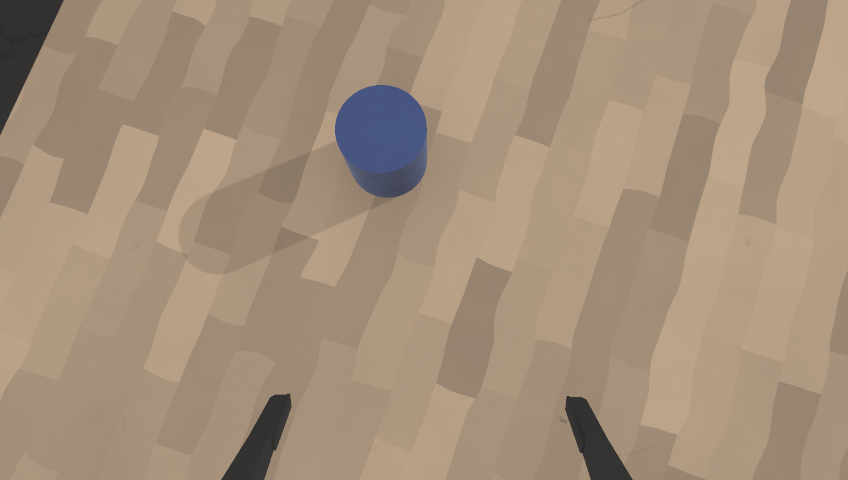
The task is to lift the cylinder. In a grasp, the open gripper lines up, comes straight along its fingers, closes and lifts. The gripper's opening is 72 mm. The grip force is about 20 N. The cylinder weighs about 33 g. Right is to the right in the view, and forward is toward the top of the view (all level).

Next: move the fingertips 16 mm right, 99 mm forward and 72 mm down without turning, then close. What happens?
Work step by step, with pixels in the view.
Open fingertips: (378, 133) and (553, 133)
Their height above the table: 18 mm
Way in: a finger hits the cylinder at (372, 151).
Answer: A finger hits the cylinder on the way in.
